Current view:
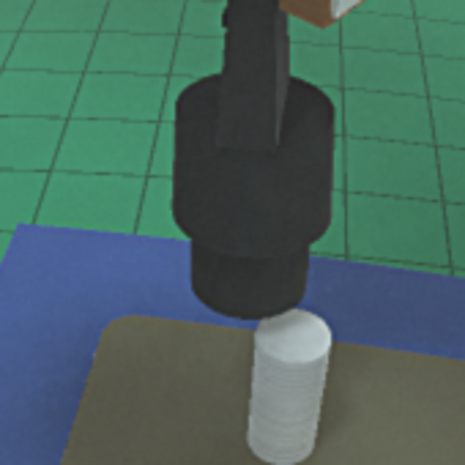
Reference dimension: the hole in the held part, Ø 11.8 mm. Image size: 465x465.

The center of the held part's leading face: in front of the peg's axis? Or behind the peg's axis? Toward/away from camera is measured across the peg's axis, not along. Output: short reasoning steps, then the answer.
Leading end at (248, 282), peg at (293, 335)
Gap along the axis ≈ 3.6 mm
Pushed straight on, it lands at (247, 300)
Its miss has a component of 30.6 px away from the viewer
Scale that way ≈ 4.67 px/mm
Offset = 30.6 / 4.67 = 6.6 mm
Final answer: Behind
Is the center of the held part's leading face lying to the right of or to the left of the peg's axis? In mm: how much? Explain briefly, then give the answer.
Leading end at (248, 282), peg at (293, 335)
Gap along the axis ≈ 3.6 mm
Pushed straight on, it lands at (247, 300)
Its miss has a component of 49.3 px to the left
Scale that way ≈ 6.68 px/mm
Offset = 49.3 / 6.68 = 7.4 mm
Final answer: Left, 7.4 mm
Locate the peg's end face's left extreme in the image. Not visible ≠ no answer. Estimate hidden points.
(256, 331)
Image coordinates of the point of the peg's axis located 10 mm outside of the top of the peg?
(299, 285)
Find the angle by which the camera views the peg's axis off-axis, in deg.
45°
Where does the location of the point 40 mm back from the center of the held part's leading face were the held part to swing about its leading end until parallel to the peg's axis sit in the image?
(261, 49)
